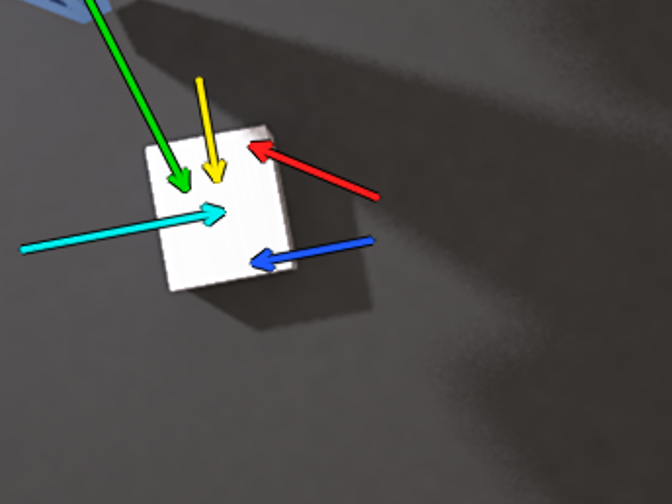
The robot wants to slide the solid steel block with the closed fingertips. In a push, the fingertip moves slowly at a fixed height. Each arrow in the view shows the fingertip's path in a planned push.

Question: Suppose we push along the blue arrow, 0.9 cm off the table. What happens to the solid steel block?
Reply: It slides, and turns clockwise by about 30° (seen from above).
